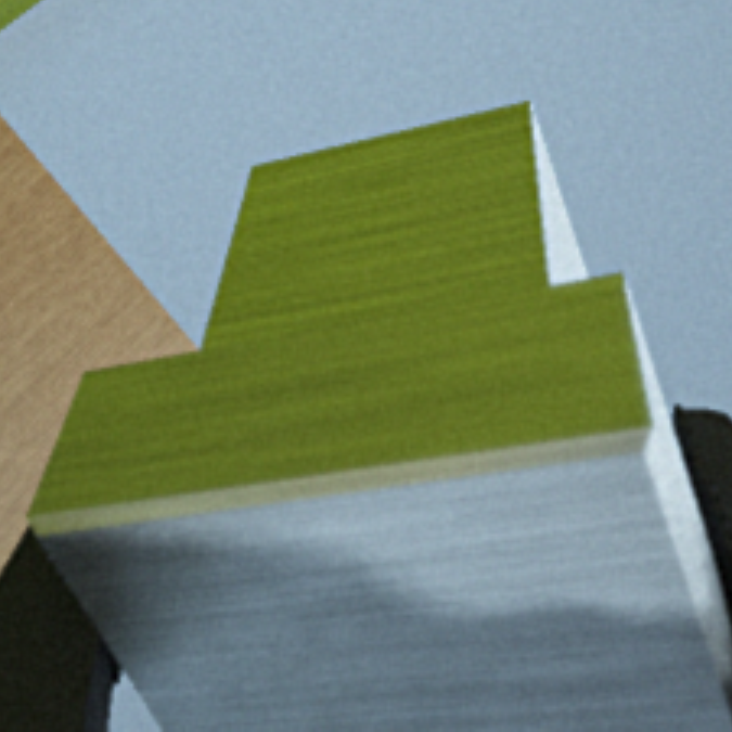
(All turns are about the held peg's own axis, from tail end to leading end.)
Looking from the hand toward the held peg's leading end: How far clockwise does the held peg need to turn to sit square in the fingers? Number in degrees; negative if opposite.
18
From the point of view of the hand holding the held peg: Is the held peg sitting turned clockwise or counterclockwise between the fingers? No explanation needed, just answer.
Counterclockwise
